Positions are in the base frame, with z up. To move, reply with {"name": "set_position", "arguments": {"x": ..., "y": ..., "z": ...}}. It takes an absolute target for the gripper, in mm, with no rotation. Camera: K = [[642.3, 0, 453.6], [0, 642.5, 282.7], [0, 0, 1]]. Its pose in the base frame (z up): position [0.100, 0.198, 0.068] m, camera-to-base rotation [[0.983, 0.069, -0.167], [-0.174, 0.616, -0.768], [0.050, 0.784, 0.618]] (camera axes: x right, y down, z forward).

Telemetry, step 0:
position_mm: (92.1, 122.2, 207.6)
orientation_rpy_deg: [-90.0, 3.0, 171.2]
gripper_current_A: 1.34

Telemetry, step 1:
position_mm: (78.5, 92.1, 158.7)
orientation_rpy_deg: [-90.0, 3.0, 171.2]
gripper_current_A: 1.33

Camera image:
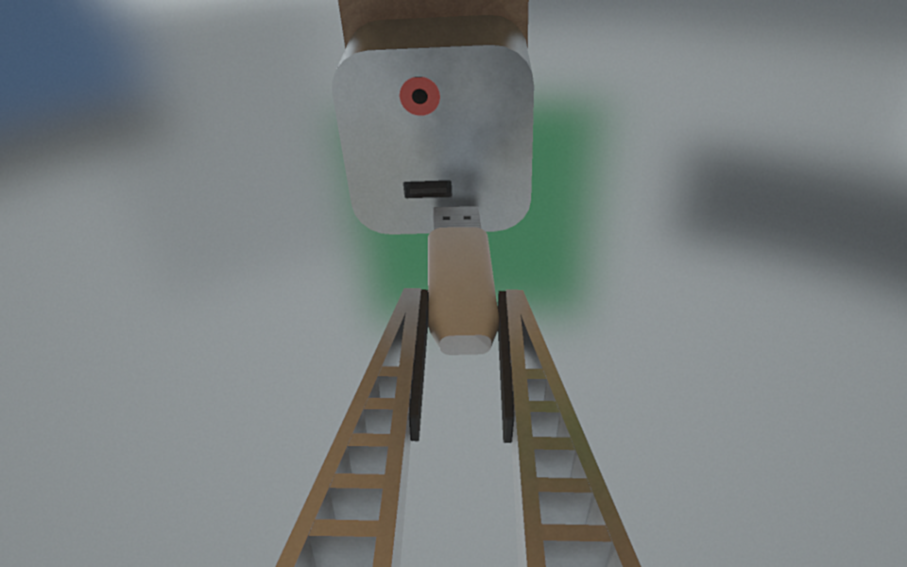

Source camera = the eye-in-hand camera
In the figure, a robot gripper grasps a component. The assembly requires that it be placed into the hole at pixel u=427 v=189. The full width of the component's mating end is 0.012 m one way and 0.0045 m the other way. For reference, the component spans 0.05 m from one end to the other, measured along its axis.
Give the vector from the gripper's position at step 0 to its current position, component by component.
(-13.6, -30.1, -48.9)
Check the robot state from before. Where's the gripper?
(78.5, 92.1, 158.7)
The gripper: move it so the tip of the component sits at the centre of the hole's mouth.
{"name": "set_position", "arguments": {"x": 71.1, "y": 90.8, "z": 152.5}}
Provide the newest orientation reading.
[-90.0, 3.0, 171.2]
